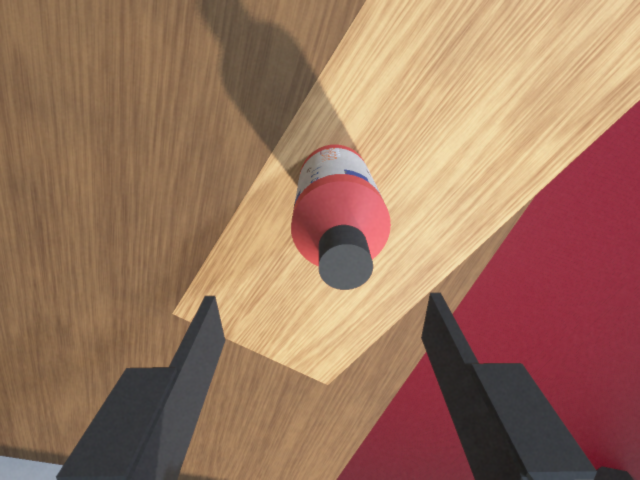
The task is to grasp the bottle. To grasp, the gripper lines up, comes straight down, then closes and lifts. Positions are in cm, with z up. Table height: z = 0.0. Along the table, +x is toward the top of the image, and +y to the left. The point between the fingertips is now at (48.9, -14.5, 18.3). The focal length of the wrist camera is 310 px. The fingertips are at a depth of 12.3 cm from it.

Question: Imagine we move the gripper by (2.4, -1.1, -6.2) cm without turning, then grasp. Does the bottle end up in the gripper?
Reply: No.

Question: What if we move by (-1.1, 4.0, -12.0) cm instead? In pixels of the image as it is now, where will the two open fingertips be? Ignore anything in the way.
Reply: (214, 217) and (321, 215)

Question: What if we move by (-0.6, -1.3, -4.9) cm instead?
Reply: (271, 263) and (419, 261)
